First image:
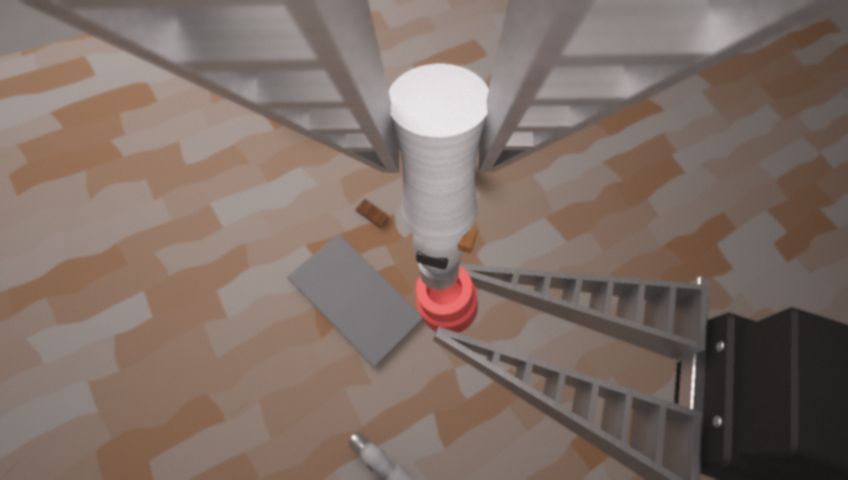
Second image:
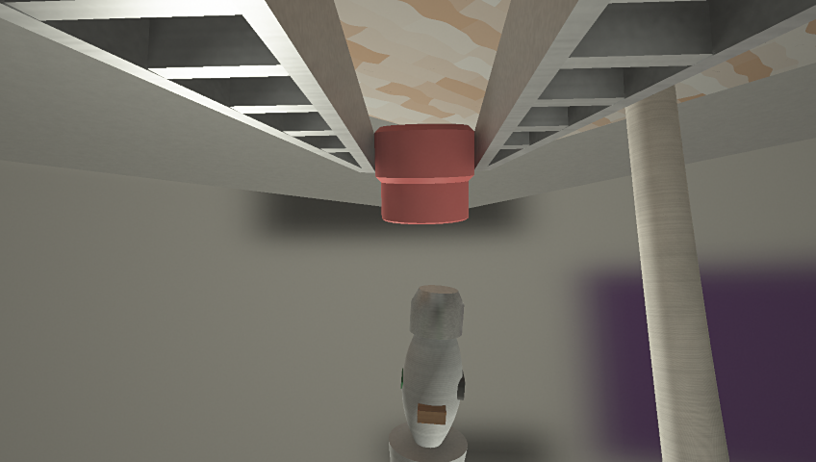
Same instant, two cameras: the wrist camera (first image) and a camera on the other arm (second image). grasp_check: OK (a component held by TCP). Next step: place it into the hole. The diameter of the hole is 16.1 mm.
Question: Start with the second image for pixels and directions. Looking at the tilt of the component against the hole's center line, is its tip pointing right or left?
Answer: Right
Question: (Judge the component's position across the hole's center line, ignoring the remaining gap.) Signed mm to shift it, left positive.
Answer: 3.7 mm
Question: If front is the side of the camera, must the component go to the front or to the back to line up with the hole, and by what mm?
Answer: To the back, 1.2 mm.
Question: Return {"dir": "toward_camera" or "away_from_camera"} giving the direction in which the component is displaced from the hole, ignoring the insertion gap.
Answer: {"dir": "toward_camera"}
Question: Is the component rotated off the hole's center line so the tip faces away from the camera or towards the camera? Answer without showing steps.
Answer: Away
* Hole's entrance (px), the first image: (444, 287)
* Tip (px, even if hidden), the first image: (439, 276)
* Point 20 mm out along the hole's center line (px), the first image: (439, 268)
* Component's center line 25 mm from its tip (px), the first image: (439, 244)
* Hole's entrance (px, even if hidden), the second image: (425, 217)
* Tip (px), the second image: (438, 289)
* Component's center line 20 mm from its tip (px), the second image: (433, 354)
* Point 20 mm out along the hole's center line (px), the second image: (425, 284)
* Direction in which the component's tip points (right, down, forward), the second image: [0.06, -0.99, -0.08]
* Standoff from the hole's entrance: 21.2 mm
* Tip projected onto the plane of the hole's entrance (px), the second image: (438, 218)
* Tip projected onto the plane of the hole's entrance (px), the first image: (444, 295)
